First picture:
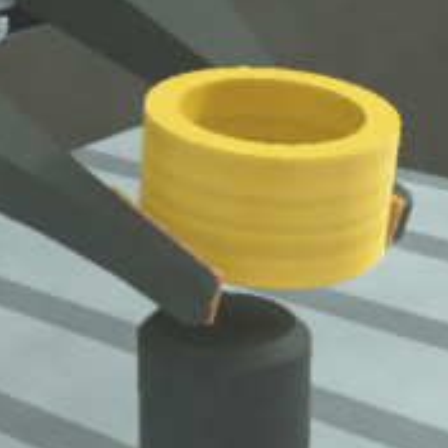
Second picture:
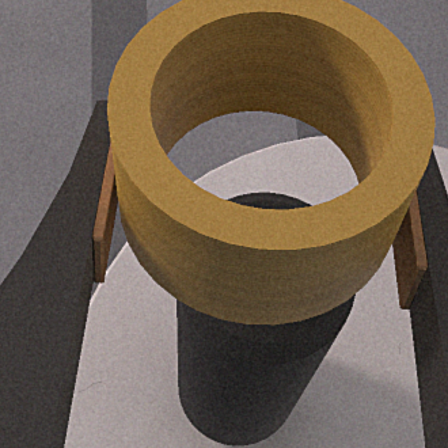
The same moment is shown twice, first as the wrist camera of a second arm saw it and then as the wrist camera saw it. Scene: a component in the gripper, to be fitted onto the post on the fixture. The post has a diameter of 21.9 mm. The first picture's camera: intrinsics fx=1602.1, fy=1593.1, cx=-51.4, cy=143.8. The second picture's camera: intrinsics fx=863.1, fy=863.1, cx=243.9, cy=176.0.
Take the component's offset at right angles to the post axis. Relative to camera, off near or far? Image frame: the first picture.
Near
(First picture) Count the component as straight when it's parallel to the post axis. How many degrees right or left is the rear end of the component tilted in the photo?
5° right.
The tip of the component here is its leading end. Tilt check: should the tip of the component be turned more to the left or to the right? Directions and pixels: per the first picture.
right
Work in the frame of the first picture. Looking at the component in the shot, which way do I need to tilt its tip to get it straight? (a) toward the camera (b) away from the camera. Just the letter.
a
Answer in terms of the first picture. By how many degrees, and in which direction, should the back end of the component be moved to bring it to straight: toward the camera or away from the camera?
4°, away from the camera
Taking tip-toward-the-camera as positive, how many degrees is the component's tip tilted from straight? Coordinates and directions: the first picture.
-4 degrees
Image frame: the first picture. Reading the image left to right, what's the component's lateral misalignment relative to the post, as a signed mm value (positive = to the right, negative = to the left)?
+4.4 mm
